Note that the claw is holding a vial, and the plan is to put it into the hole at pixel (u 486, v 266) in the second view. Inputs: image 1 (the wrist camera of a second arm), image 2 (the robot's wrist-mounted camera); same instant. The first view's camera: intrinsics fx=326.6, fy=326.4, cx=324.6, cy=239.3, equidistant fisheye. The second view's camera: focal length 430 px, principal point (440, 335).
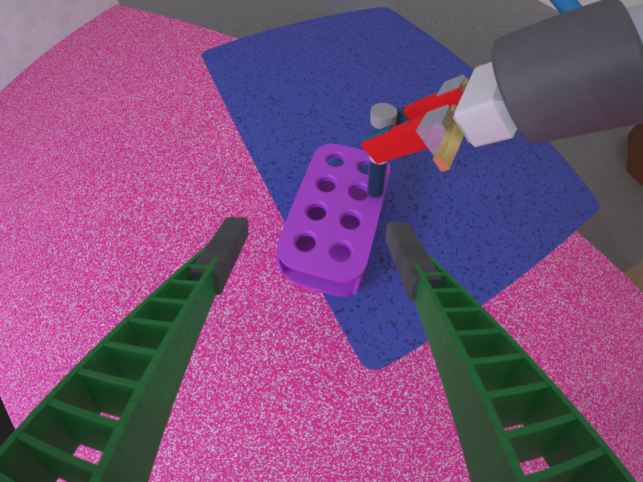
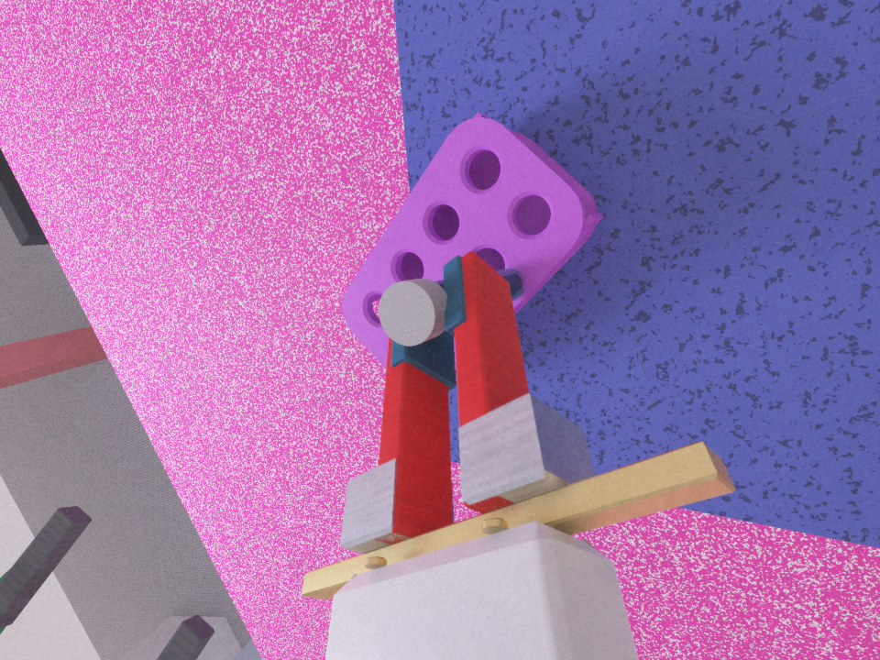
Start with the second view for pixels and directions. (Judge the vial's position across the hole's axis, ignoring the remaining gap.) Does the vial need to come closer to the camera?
No.

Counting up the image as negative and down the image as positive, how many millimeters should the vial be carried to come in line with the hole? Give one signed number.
-12.5 mm

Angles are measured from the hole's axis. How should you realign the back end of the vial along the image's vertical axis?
Tilt it down

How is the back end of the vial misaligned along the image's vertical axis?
Tilted up

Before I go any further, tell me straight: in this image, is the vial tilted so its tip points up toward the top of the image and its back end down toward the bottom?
No
